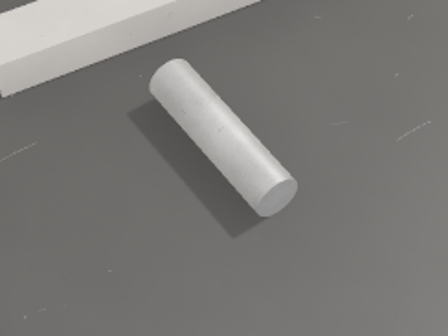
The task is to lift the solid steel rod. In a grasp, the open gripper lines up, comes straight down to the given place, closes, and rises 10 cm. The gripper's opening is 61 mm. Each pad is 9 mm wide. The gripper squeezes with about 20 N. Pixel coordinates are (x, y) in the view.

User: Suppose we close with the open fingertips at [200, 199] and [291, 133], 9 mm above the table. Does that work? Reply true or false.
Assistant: true
